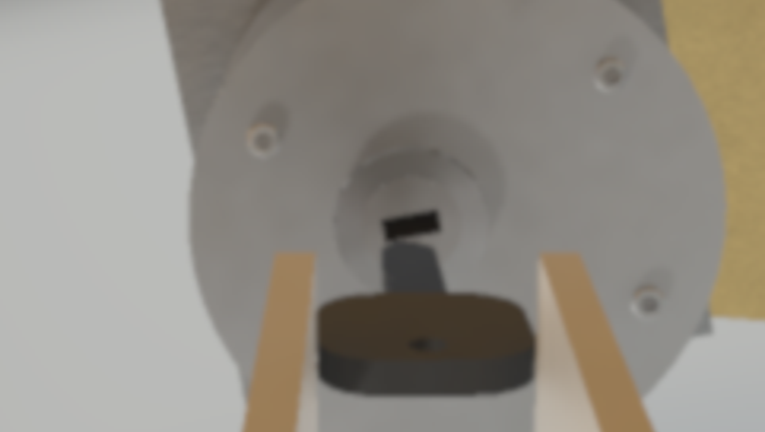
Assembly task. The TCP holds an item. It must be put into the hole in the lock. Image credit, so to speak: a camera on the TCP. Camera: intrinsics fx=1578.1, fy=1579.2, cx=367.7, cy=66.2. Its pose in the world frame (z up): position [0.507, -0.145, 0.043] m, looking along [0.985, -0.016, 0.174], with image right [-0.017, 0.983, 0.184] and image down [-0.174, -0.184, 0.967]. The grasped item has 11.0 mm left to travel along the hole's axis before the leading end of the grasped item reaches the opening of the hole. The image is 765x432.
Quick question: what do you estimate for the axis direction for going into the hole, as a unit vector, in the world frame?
[1.00, 0.00, 0.00]
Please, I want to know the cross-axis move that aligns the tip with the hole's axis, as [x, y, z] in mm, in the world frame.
[0.0, 1.4, 0.1]
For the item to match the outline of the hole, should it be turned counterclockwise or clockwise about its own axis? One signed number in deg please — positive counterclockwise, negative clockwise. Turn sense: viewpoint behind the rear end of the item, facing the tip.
10.6
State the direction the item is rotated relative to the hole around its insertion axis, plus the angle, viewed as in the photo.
clockwise, 10.6°
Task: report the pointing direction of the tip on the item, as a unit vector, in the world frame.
[1.00, -0.02, 0.02]
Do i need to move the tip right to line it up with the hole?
Yes
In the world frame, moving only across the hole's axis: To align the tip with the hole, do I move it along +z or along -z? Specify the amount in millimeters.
0.1 mm +z
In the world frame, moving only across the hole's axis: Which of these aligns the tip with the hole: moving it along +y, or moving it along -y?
+y
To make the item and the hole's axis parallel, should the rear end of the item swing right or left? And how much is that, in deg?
1.2° left
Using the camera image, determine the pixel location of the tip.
[404, 251]
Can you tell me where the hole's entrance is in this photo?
[411, 225]
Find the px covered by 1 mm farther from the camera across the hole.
7.5
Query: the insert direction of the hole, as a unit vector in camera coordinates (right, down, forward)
[-0.02, -0.17, 0.98]
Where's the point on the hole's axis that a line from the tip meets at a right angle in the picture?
[415, 250]
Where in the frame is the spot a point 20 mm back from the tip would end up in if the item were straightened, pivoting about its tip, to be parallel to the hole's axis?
[411, 304]
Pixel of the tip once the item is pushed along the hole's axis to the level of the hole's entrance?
[400, 226]
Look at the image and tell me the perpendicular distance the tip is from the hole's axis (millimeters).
1.4
